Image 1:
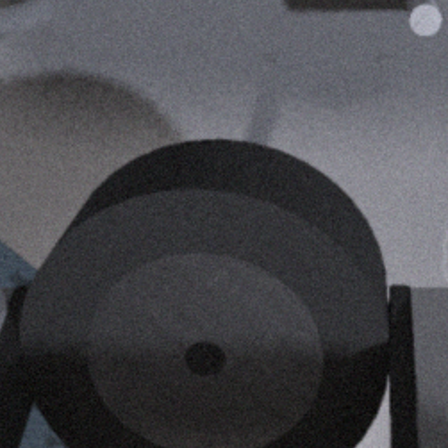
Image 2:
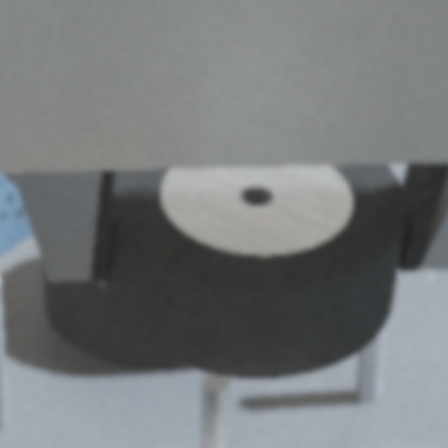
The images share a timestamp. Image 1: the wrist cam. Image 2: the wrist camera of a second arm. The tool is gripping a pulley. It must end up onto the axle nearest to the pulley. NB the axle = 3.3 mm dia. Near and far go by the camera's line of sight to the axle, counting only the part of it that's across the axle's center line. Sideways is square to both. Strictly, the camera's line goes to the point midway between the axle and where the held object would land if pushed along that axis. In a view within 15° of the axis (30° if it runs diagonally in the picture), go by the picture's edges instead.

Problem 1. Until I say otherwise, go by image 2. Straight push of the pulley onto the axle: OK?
Not yet. Swing the pulley's back end 4.9 deg away from the camera, pivoting on its leading end. Shift the pulley 3.5 mm left and 0.8 mm towards the camera. Then guide it straight on.
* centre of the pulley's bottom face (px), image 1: (226, 287)
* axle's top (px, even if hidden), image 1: (212, 245)
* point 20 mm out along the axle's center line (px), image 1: (172, 326)
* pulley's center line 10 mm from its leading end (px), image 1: (210, 342)
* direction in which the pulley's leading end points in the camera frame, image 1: [0.00, -0.35, 0.94]
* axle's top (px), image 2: (215, 382)
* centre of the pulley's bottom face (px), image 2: (249, 289)
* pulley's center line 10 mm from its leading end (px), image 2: (255, 216)
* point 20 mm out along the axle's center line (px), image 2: (218, 231)
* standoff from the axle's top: 12.1 mm
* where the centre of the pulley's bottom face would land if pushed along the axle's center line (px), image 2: (246, 378)
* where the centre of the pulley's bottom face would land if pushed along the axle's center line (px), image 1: (244, 242)
